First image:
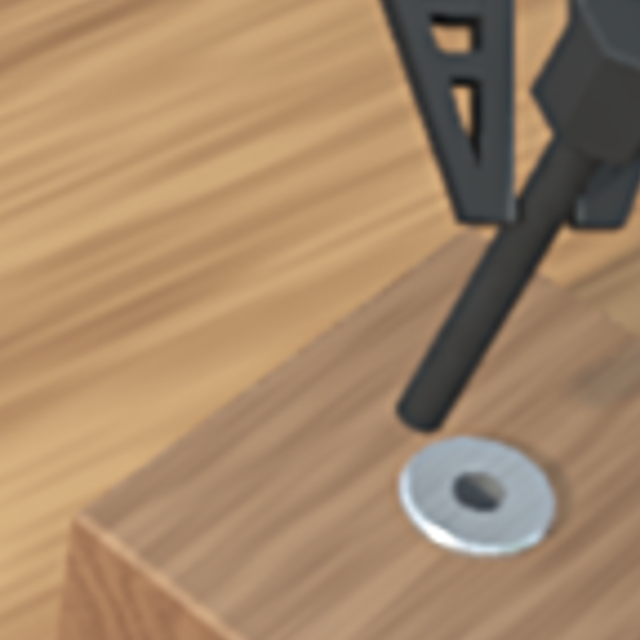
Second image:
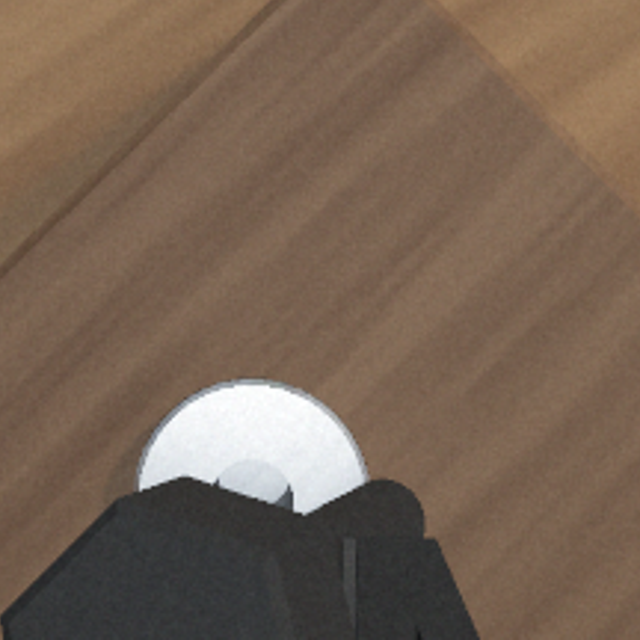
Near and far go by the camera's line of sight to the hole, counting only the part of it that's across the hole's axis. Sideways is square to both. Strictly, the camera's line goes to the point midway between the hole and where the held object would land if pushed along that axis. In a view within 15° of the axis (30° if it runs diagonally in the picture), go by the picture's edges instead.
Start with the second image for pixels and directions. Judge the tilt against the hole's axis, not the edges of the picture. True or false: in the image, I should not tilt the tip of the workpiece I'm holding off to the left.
False
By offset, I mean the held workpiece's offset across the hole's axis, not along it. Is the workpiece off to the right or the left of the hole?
It's off to the right.
